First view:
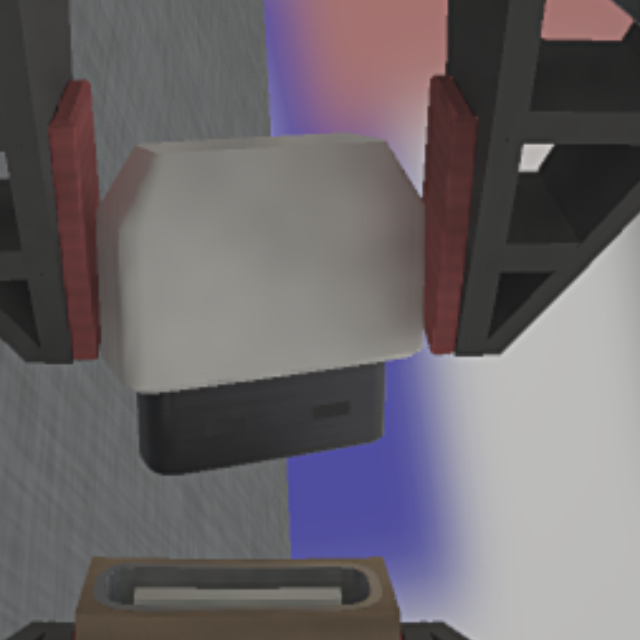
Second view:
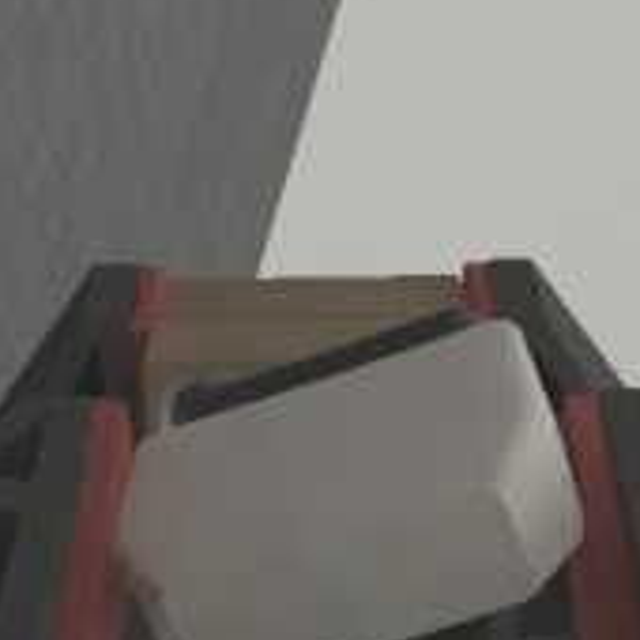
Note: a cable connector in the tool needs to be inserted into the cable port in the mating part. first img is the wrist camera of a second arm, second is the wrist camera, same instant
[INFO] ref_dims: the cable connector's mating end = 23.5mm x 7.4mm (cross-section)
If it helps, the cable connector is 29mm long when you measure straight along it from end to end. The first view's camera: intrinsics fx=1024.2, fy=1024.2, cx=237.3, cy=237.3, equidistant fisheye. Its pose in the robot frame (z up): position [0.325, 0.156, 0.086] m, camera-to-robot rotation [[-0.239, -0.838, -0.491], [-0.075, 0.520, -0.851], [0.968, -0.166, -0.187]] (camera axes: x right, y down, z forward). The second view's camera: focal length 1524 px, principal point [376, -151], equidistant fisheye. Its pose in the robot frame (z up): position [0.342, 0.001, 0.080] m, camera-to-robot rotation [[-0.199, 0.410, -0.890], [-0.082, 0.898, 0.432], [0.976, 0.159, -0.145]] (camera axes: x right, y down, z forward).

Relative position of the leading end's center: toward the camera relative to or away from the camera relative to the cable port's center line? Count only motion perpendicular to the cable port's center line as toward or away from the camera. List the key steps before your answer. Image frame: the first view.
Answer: The first view: leading end at [264, 446], cable port at [237, 586]
The second view: leading end at [346, 389], cable port at [314, 423]
Let g be the gap along the axis, d the offset away from the first view's camera, and s the offset to the right in the first view
s ≈ 2.4 mm
In the first view it looks 13.3 mm out along the axis: 0.89 g + 0.45 d - 0.01 s = 13.3
In the second view it looks -2.6 mm out along the axis: 0.4 g - 0.92 d = -2.6
Solving: g = 11.1 mm, d = 7.7 mm
Final answer: Away
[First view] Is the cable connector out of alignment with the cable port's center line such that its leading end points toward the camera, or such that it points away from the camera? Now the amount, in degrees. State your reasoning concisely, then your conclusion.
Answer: If it were straight, the cable connector would be seen about 71° from end-on
It's seen about 67° from end-on
Its rear end leans 71 - 67 = 4° toward the camera, so its leading end points away from the camera
Final answer: Away, 4°
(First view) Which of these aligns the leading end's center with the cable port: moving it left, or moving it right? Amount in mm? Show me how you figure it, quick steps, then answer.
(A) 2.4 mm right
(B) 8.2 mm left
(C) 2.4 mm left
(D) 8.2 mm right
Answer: Leading end at [264, 446], cable port at [237, 586]
Gap along the axis ≈ 11.0 mm
Pushed straight in, it lands at [263, 551]
Its miss has a component of 25.7 px right
Scale that way ≈ 10.66 px/mm
Offset = 25.7 / 10.66 = 2.4 mm
Final answer: C
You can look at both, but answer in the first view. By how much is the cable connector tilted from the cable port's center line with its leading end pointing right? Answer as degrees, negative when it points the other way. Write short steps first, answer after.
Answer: Leading end at [264, 446]
20 mm back along its center line: [262, 237]
If it were straight, that would be at [265, 235]
The difference has a component of 3.2 px left
At about 11.15 px/mm, that's 3.2 / 11.15 = 0.3 mm
Its rear end leans asin(0.3 / 20) = 1° that way, so its leading end points right
Final answer: 1
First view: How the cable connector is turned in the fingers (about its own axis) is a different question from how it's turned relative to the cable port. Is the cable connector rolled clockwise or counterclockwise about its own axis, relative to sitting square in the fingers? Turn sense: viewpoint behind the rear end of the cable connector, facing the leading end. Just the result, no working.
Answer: Counterclockwise
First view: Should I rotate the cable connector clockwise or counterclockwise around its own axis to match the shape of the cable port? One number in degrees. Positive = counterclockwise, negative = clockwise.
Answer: -20
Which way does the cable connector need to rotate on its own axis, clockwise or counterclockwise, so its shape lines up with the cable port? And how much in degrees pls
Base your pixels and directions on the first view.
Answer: Clockwise, 20°
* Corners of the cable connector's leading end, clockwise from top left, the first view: [133, 449], [358, 414], [392, 440], [155, 480]
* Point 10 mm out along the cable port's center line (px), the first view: [237, 485]
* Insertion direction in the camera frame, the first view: [0.00, 0.99, 0.13]
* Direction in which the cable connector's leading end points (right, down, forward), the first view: [0.02, 0.98, 0.20]
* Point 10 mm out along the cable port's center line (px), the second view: [314, 473]
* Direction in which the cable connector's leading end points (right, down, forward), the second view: [-0.03, -0.10, 0.99]
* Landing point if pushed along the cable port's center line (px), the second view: [343, 340]
